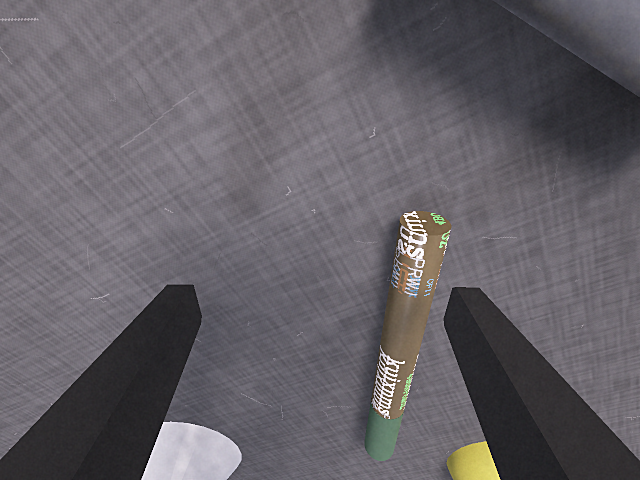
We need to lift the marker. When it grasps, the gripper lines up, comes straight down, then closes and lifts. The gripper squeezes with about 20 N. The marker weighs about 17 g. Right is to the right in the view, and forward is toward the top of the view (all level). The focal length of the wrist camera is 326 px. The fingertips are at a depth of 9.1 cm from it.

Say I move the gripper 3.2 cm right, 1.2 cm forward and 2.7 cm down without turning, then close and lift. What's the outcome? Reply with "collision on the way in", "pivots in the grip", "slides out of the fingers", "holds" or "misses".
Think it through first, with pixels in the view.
Open fingertips: (315, 216) and (528, 217)
Their height above the table: 0.4 cm
Way in: clear.
The fingers overlap it by 1.2 cm from their tips.
Width at the pads: 1.5 cm
Once gripped, the pads press on it head-on.
Weight: about 17 g
Center of mass: (395, 363), 6.8 cm horizontally from the middle of where it's gripped
The pads can hold that.
Answer: holds

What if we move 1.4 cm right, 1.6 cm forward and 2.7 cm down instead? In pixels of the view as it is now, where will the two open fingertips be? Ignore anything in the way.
(256, 207) and (474, 208)

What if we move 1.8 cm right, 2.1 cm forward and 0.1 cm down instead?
(255, 236) and (536, 238)
